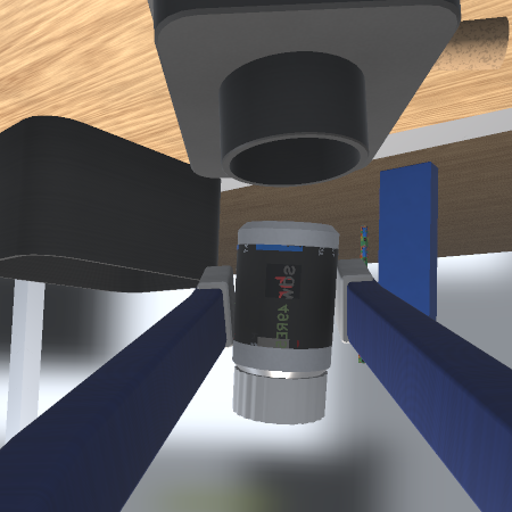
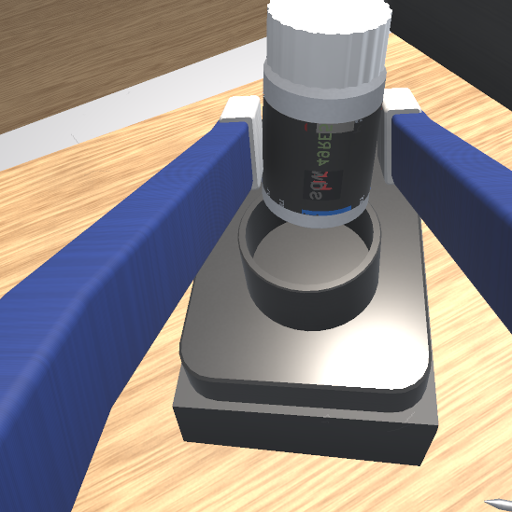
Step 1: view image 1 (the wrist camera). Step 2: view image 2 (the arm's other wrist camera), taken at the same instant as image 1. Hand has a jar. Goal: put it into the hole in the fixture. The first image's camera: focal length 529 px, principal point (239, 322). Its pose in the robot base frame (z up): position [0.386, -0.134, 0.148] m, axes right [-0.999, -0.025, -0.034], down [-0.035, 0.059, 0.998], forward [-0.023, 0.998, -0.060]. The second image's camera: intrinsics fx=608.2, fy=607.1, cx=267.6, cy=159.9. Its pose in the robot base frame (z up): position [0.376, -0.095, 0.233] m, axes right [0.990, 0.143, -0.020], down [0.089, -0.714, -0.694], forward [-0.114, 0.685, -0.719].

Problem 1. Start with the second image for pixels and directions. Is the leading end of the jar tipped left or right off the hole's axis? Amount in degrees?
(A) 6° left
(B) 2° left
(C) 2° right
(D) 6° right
A
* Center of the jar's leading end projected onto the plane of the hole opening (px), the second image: (317, 239)

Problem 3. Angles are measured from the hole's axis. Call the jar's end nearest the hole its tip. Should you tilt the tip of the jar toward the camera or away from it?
away

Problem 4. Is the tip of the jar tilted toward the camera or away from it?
toward
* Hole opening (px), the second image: (308, 230)
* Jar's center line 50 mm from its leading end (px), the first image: (278, 404)
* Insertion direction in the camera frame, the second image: [0.09, 0.70, 0.71]
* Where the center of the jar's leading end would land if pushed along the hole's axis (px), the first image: (285, 160)
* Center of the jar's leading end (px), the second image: (314, 197)
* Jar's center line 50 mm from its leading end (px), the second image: (328, 16)
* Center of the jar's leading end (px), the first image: (288, 224)

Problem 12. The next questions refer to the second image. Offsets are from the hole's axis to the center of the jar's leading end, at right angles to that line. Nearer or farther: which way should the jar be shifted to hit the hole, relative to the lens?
Farther

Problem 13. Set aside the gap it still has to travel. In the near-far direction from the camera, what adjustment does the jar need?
Move it farther from the camera.
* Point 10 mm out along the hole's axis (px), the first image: (295, 199)
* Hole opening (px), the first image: (294, 164)
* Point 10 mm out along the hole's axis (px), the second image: (307, 207)
